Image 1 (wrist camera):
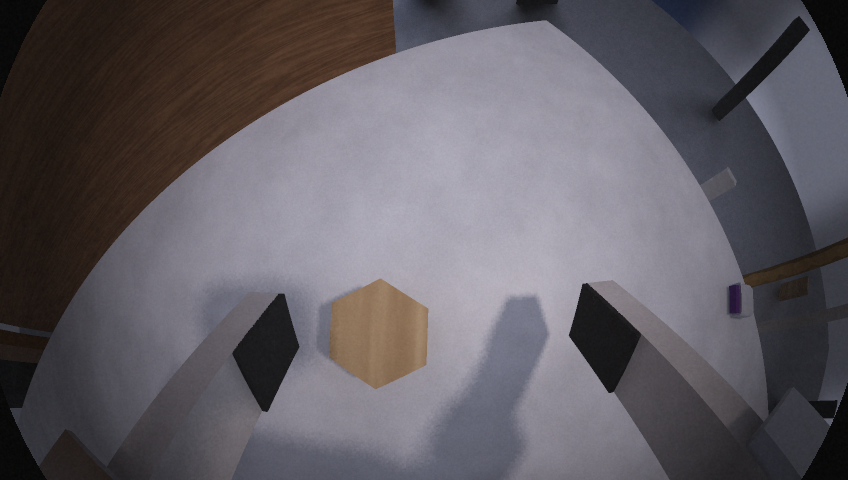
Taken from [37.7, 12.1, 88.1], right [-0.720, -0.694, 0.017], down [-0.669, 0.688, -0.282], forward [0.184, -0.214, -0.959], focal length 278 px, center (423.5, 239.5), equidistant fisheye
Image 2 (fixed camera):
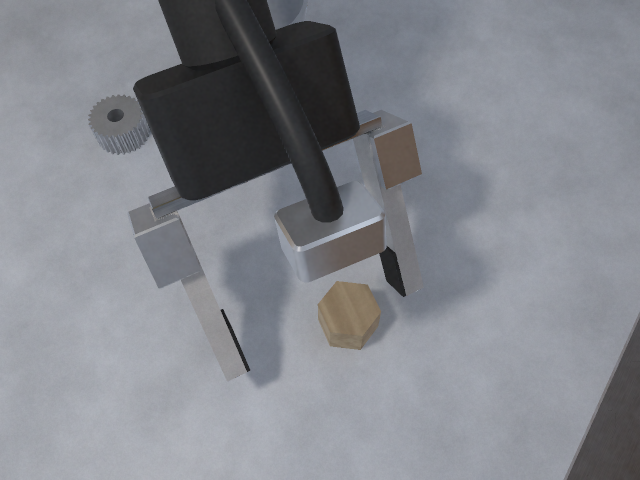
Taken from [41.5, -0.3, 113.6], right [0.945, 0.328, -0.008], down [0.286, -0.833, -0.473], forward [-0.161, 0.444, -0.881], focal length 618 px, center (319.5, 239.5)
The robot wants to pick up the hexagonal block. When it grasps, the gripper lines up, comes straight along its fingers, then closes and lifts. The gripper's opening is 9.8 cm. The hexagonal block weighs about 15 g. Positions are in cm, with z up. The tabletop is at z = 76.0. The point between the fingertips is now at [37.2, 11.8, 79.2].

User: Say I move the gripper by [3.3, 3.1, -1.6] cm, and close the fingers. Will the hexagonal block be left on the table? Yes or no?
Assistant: No

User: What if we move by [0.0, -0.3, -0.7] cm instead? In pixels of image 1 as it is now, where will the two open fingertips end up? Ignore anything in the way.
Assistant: [304, 316] and [569, 306]

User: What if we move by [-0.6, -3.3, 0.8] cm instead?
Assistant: [365, 262] and [634, 251]

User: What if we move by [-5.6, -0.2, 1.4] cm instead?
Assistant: [415, 456] and [676, 391]

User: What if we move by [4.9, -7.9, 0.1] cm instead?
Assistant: [365, 102] and [574, 111]
